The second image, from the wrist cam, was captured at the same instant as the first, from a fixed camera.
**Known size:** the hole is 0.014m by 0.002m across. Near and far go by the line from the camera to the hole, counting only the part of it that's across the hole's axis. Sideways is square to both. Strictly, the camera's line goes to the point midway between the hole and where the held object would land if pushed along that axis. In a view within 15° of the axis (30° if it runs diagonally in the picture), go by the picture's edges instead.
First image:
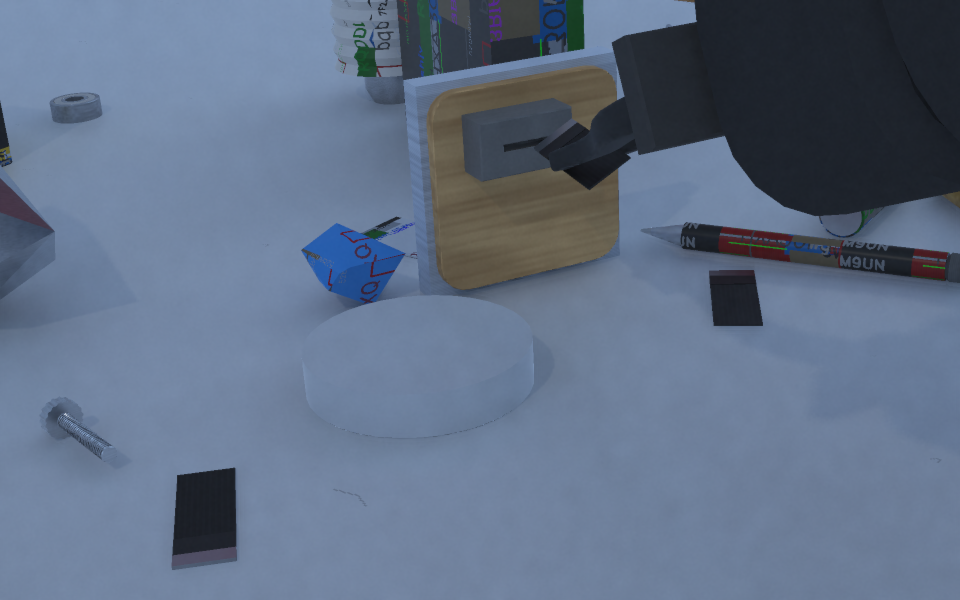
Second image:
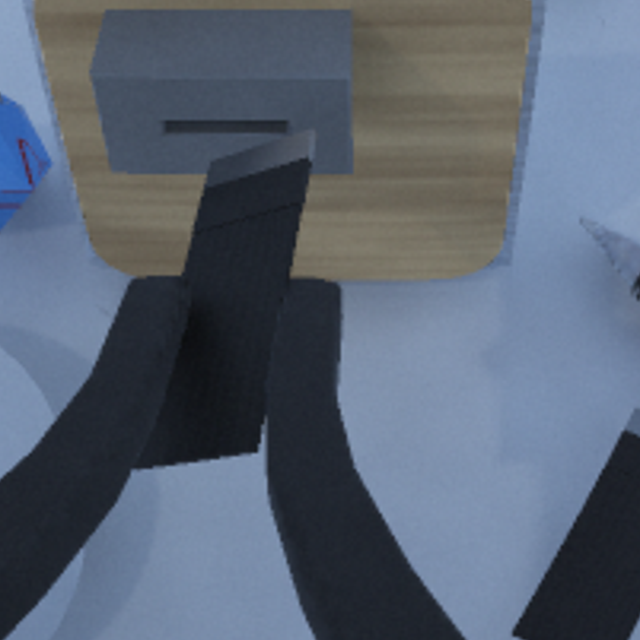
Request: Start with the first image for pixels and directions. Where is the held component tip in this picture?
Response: (553, 134)

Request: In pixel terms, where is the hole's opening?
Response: (527, 144)

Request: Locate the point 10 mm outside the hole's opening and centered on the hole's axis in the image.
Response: (544, 153)

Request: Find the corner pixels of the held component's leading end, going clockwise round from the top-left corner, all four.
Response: (533, 147), (571, 118), (573, 120), (535, 150)

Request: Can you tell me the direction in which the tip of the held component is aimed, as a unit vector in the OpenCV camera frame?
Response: [-0.32, -0.36, 0.87]

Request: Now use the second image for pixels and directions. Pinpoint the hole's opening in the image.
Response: (224, 128)

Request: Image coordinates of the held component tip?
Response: (262, 147)

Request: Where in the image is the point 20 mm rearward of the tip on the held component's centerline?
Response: (228, 302)

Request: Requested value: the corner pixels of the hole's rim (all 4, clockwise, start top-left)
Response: (160, 122), (287, 122), (288, 135), (163, 134)

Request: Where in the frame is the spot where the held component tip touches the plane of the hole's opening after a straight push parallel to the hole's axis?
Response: (265, 106)

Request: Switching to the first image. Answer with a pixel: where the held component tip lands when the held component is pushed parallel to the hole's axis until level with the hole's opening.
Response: (542, 128)

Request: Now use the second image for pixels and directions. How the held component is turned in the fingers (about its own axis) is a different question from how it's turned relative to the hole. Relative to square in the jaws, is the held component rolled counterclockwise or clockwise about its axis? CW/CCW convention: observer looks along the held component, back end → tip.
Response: counterclockwise

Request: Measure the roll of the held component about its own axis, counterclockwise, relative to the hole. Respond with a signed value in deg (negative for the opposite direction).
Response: +30

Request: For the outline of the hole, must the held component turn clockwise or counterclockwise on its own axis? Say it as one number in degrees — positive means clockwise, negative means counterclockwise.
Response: +30

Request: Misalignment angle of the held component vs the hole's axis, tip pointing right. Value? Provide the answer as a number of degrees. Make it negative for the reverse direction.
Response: +7

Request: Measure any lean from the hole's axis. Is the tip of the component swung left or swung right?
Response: It's swung right.

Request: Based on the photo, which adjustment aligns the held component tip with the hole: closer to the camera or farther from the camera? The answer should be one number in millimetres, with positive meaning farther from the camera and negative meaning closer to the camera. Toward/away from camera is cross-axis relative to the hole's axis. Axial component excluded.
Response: +4.0

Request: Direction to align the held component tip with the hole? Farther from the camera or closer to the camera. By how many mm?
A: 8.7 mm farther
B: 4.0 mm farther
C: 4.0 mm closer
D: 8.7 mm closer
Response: B

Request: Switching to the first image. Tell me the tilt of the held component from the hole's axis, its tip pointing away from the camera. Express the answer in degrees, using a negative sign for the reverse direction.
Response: +5

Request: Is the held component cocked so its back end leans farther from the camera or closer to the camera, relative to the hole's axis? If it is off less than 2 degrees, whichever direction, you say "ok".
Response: closer

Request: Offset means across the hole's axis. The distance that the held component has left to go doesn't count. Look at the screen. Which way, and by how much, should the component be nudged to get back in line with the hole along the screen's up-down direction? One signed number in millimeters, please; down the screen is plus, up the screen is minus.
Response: +5.5 mm

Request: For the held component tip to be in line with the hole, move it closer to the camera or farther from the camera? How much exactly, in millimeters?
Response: 2.0 mm closer

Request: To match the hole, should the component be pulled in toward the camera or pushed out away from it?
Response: Pulled in
